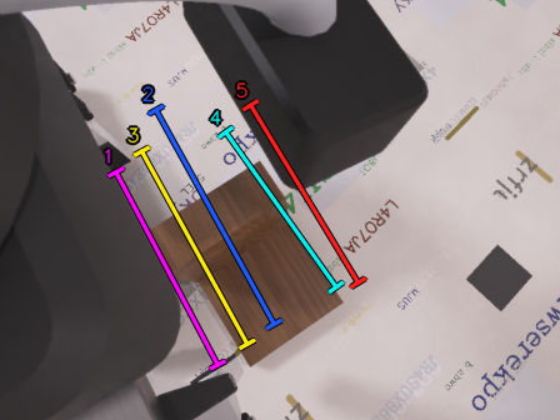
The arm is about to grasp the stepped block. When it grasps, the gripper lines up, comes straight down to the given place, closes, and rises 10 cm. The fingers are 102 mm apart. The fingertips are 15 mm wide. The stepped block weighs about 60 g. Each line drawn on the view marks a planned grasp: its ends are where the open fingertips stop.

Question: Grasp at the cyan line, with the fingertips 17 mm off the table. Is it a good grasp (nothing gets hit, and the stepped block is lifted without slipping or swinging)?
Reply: Yes
